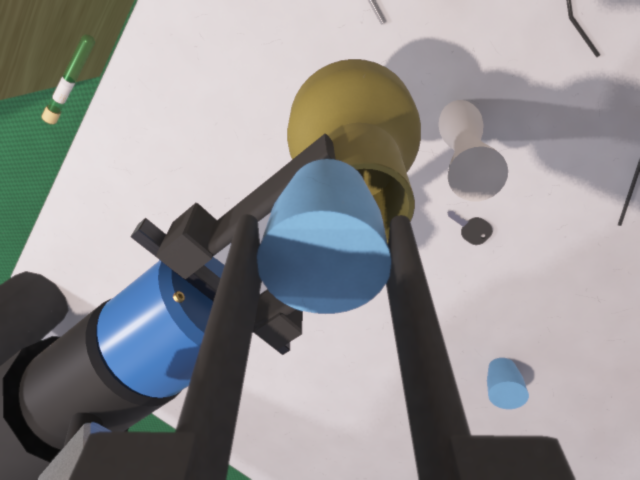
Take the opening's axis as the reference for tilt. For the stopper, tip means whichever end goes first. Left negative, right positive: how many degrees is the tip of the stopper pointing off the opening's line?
2°
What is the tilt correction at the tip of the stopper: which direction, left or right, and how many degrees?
Left, 2°
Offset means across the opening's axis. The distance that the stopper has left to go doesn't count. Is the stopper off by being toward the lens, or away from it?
Toward the lens, 14.7 mm.
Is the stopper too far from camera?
No
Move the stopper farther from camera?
Yes
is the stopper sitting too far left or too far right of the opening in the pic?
too far left
